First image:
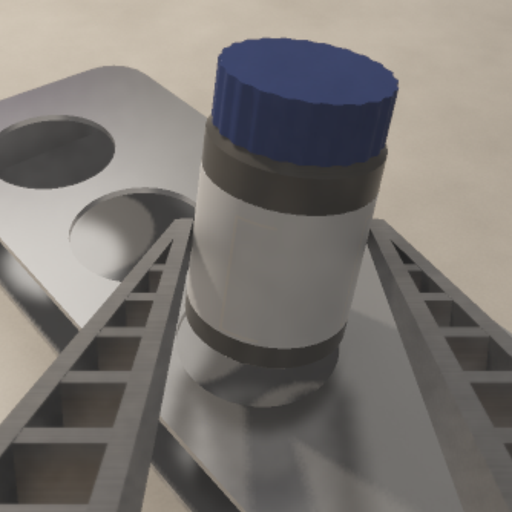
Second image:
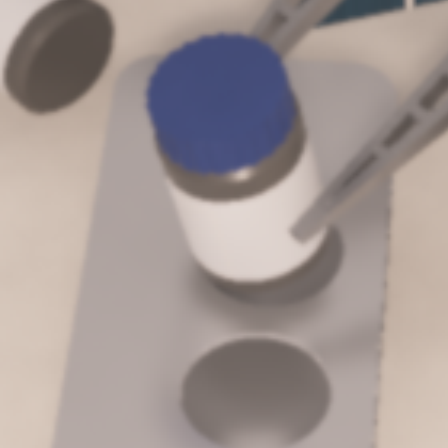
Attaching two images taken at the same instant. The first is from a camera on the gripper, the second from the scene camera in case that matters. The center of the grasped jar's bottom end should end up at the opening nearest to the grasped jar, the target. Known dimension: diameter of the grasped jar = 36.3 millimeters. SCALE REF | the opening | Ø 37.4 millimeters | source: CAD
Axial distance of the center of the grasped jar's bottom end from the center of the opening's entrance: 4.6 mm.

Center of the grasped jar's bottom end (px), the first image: (264, 319)
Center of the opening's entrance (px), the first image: (258, 337)
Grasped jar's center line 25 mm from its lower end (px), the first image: (280, 225)
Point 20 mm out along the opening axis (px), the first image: (264, 275)
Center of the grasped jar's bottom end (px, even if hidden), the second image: (263, 239)
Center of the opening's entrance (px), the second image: (271, 250)
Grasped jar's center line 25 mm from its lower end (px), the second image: (244, 178)
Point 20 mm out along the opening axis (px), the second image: (270, 198)
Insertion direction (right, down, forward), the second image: [0.02, 0.67, 0.74]
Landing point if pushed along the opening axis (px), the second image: (263, 251)
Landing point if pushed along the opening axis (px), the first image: (263, 332)

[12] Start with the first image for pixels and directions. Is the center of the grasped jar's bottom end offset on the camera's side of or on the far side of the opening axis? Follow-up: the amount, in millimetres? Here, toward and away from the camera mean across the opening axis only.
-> 2 mm to the far side

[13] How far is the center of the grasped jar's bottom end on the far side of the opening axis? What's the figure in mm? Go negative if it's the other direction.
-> 2

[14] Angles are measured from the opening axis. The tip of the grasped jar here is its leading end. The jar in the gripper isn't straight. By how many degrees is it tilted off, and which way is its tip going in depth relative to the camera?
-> 10.0°, tip toward the camera

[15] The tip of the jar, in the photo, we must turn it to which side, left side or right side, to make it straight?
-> right

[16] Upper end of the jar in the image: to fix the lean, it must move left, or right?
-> left

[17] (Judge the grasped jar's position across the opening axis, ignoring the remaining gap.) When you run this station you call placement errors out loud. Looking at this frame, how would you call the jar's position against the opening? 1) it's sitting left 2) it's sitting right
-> 2

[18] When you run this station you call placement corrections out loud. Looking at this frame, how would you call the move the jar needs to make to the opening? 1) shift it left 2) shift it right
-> 1

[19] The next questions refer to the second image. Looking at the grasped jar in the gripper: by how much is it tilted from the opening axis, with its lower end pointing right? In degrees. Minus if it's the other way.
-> 10.1

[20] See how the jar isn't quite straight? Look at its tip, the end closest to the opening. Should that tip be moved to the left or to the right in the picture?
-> Left
